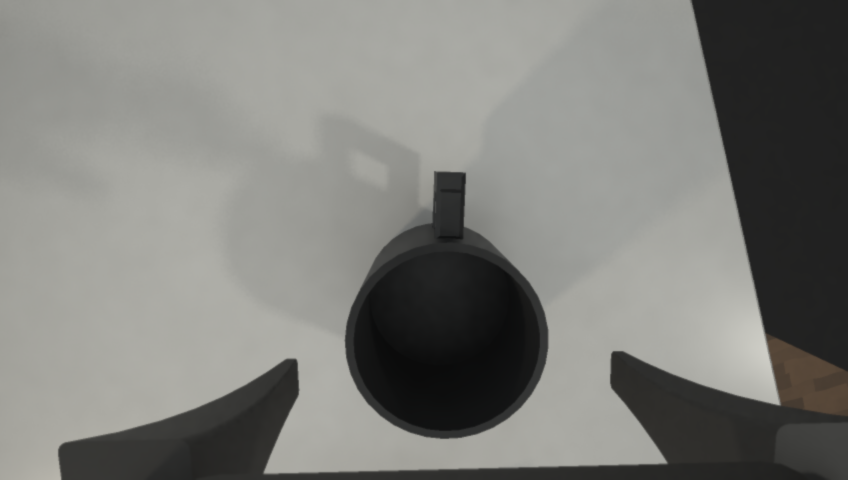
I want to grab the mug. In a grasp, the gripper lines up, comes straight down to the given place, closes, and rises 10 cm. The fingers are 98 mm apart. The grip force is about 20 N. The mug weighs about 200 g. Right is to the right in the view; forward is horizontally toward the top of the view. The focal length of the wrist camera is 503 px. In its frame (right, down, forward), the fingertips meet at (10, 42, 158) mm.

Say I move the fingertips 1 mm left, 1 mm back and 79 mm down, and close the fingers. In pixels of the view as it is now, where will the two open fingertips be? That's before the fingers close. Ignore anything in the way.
(336, 308) and (545, 303)

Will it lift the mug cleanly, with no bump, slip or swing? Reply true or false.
true

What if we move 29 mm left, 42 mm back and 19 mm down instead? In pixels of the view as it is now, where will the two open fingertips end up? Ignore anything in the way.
(234, 467) and (505, 460)

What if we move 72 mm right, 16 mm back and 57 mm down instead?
(498, 356) and (724, 351)

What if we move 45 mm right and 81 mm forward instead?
(442, 112) and (775, 106)

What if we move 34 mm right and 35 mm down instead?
(407, 338) and (663, 332)

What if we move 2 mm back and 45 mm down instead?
(324, 335) and (568, 329)

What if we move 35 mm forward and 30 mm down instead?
(314, 251) and (584, 245)

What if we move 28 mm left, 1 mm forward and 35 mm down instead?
(247, 337) and (503, 331)
